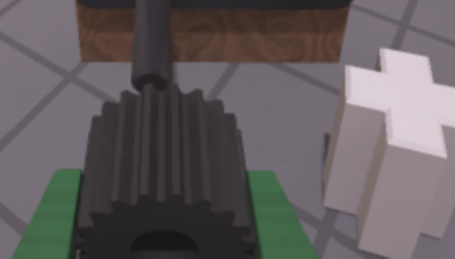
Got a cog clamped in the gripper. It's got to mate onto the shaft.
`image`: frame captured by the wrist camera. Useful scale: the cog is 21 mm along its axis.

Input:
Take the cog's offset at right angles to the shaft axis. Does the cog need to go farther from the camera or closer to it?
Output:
Farther from the camera, by 2.5 mm.
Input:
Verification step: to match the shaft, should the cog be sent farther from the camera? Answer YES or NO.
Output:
YES
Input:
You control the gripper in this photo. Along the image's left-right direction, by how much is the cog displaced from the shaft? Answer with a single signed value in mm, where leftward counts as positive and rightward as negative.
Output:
-3.1 mm
